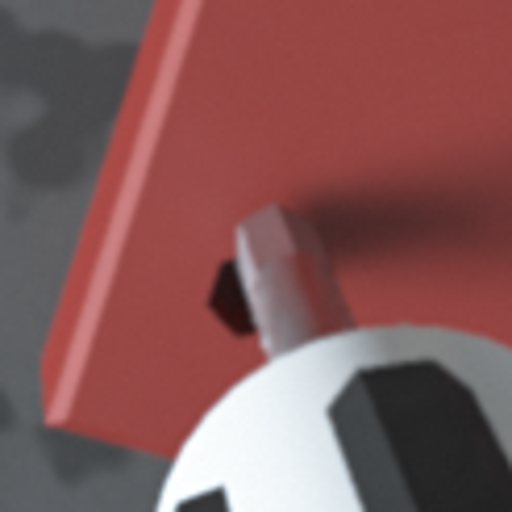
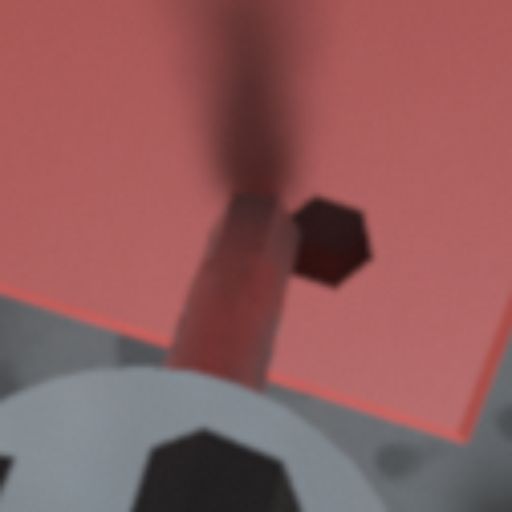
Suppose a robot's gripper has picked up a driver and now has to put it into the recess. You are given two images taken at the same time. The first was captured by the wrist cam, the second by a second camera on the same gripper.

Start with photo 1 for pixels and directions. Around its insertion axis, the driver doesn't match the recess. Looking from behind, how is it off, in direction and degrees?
Counter-clockwise by 17°
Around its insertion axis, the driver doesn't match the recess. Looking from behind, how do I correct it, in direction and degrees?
Clockwise by 17°
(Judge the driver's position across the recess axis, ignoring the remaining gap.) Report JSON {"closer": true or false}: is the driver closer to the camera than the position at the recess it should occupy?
{"closer": true}
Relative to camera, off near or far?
Near
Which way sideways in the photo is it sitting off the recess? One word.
right
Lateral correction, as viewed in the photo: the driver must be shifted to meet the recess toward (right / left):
Left
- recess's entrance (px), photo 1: (252, 294)
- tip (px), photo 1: (274, 241)
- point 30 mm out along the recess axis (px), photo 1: (318, 494)
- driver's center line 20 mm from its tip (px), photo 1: (319, 359)
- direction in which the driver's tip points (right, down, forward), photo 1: [-0.03, -0.26, 0.97]
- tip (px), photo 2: (255, 229)
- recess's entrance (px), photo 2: (325, 242)
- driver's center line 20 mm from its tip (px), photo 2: (216, 370)
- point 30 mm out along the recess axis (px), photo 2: (277, 471)
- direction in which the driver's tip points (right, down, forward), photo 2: [0.13, -0.43, 0.90]
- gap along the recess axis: 1.4 mm
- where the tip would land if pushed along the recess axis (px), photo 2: (258, 221)
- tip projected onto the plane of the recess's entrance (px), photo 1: (271, 234)
